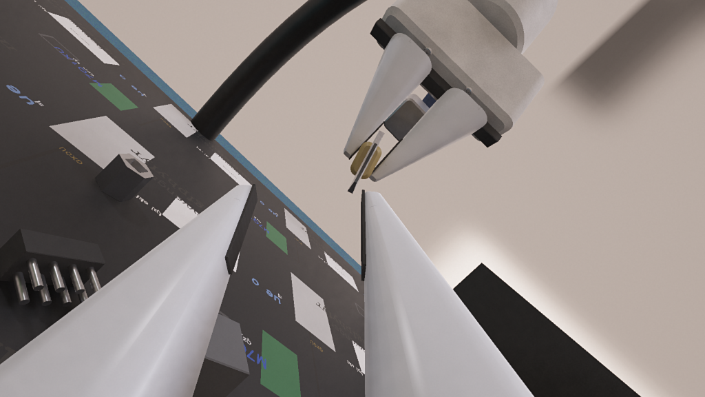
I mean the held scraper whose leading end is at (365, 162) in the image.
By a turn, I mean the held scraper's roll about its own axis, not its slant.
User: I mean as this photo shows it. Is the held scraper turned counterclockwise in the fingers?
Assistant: yes
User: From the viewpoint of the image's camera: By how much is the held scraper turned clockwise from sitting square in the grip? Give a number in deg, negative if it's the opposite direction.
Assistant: -15.2
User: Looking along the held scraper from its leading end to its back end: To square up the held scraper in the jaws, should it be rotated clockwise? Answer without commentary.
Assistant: yes
